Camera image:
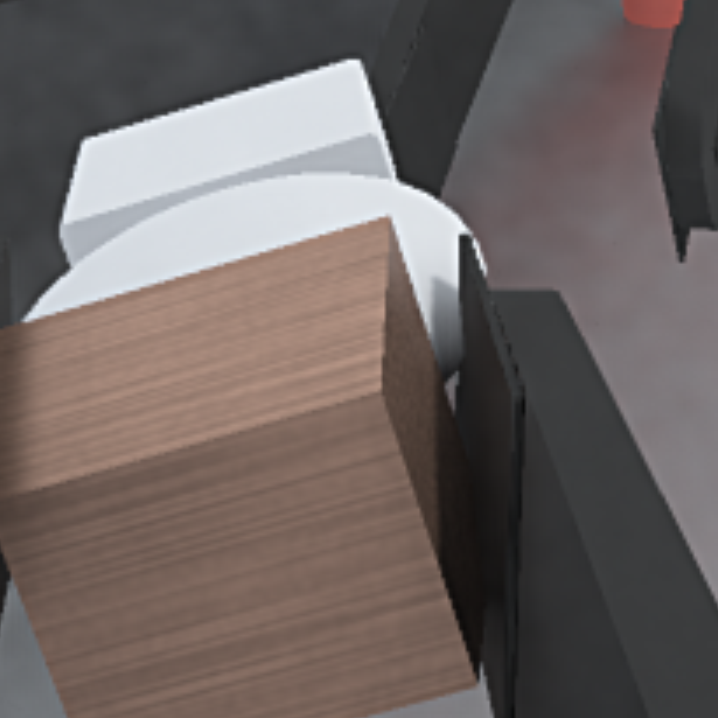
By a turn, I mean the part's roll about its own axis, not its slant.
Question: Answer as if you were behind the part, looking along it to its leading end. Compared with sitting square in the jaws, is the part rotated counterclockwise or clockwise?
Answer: counterclockwise
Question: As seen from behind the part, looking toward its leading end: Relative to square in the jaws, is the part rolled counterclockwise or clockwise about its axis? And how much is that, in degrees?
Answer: counterclockwise, 17 deg
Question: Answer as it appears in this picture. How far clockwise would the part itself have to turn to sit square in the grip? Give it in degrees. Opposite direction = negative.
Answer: +17
